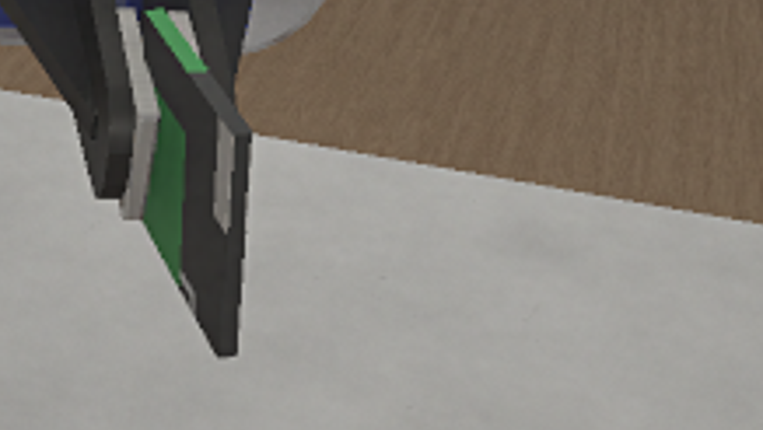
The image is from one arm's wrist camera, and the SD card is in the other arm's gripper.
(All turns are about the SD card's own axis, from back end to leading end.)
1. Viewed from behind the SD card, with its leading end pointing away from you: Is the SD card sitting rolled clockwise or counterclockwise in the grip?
clockwise
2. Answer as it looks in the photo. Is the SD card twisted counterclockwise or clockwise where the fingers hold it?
counterclockwise
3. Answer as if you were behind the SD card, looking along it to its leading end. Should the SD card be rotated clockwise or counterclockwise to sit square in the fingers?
counterclockwise
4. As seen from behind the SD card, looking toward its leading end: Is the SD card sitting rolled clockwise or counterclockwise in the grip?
clockwise
